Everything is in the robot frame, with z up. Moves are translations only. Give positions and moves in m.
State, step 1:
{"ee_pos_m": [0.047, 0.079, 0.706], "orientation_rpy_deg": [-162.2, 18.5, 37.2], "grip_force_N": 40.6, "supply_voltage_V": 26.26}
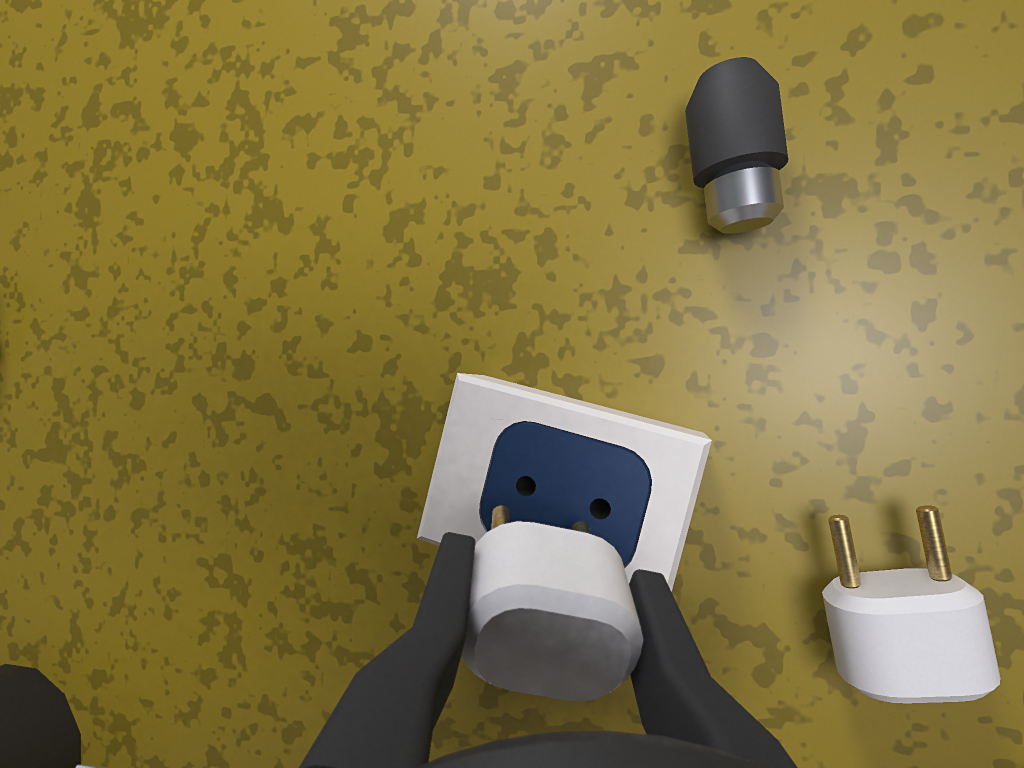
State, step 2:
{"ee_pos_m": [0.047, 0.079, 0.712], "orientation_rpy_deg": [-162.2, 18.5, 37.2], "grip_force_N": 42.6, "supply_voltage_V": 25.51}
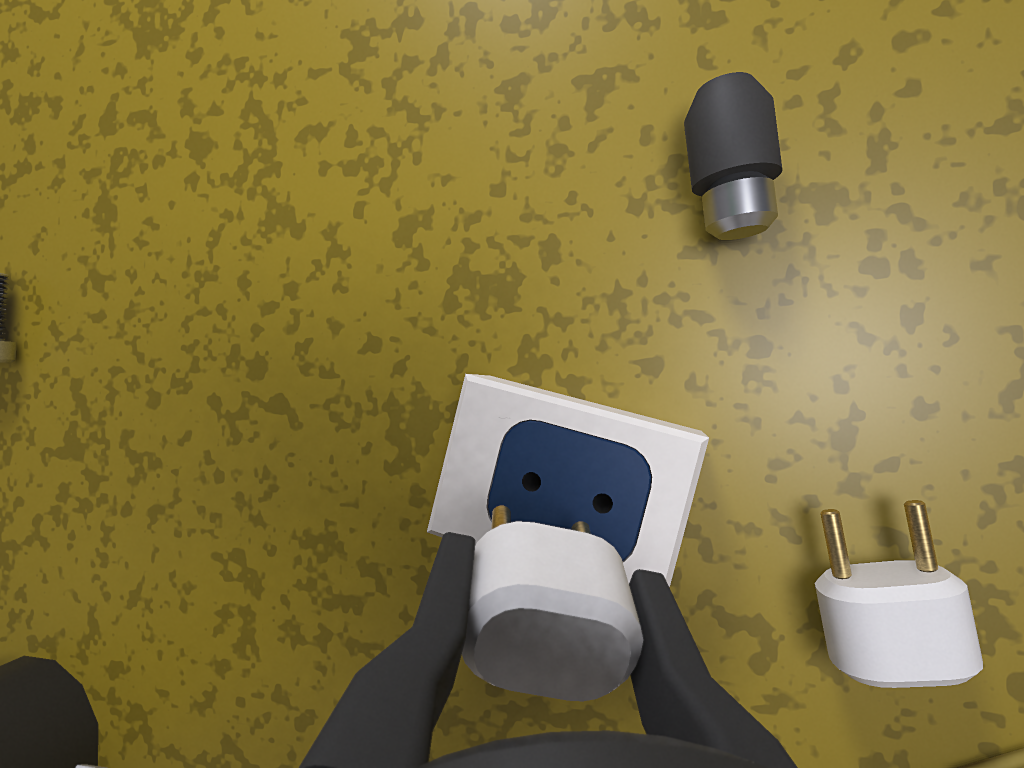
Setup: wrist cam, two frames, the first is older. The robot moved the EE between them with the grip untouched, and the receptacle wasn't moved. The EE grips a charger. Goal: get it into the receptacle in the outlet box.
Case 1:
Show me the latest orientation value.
[-162.2, 18.5, 37.2]
